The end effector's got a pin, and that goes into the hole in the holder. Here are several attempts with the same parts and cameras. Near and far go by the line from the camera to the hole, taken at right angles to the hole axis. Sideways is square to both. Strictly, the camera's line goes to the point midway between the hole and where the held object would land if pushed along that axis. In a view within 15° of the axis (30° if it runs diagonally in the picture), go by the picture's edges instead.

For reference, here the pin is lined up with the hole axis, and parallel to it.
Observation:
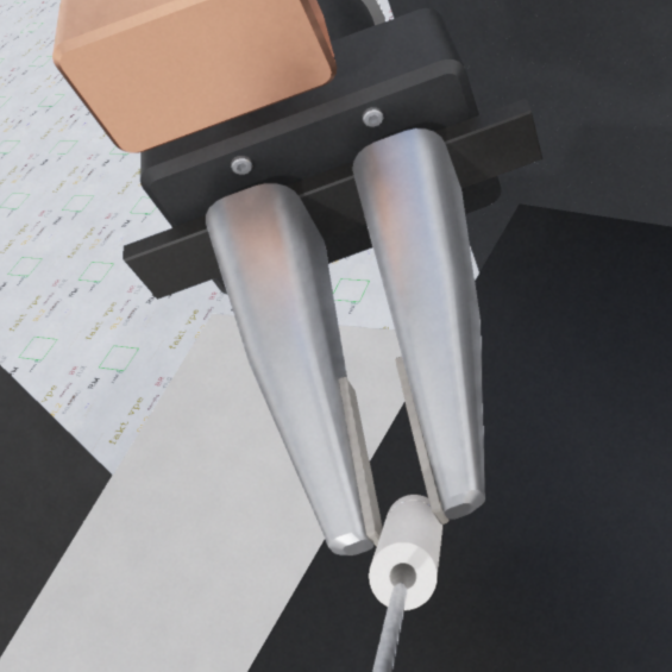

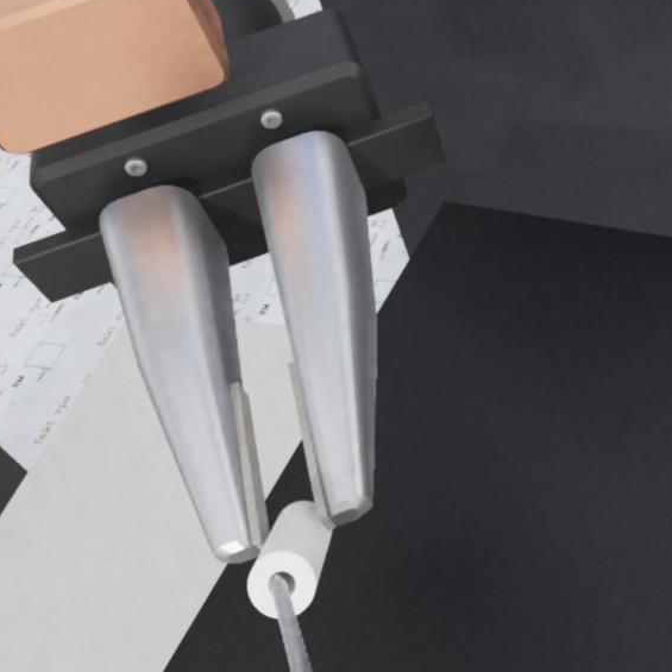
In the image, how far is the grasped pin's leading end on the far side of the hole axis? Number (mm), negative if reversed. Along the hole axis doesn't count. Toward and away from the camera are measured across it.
-3.2
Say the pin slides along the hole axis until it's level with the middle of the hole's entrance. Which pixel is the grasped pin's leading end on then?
[281, 563]
